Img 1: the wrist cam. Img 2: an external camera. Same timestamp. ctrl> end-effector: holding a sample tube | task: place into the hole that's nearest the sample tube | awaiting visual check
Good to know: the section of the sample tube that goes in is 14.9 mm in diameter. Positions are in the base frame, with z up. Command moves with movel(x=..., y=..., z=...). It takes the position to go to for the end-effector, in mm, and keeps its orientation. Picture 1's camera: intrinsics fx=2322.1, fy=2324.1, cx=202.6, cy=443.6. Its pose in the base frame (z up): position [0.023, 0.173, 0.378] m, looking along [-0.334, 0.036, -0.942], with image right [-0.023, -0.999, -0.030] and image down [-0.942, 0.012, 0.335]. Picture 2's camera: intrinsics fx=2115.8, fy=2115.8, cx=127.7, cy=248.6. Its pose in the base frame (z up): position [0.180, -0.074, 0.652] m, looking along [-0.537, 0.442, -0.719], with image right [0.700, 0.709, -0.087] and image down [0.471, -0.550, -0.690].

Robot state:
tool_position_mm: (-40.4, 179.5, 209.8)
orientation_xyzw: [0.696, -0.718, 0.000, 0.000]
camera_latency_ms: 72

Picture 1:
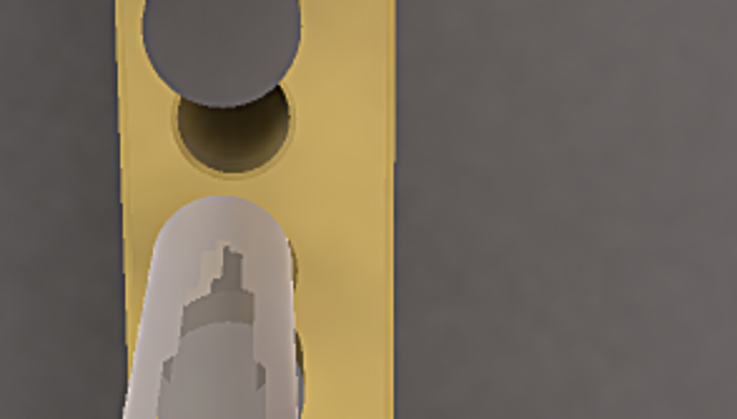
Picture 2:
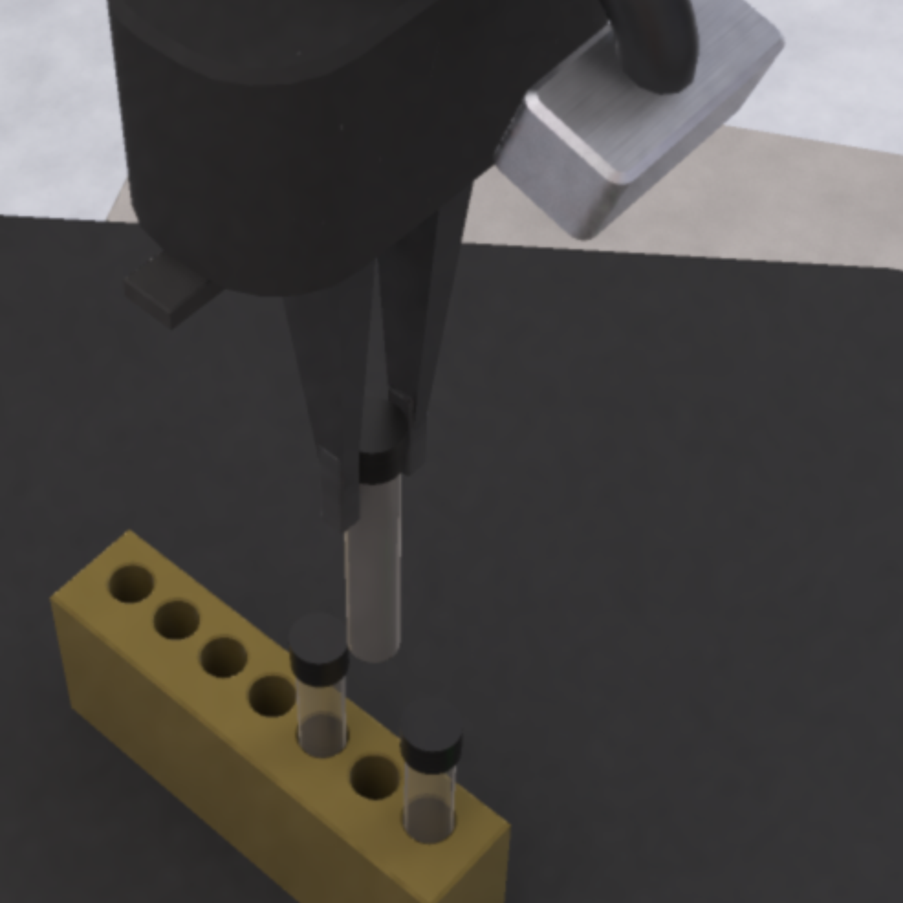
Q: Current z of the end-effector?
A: 209.8
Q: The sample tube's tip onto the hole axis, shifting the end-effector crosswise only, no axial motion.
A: movel(x=-40.4, y=179.6, z=209.8)
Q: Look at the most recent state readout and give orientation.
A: [0.696, -0.718, 0.000, 0.000]
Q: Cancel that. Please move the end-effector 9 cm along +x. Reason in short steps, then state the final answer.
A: Now at (-40.4, 179.5, 209.8)
Move by (90.0, 0.0, 0.0)
x: -40.4 + 90.0 = 49.6
y: 179.5 + 0.0 = 179.5
z: 209.8 + 0.0 = 209.8
=> movel(x=49.6, y=179.5, z=209.8)
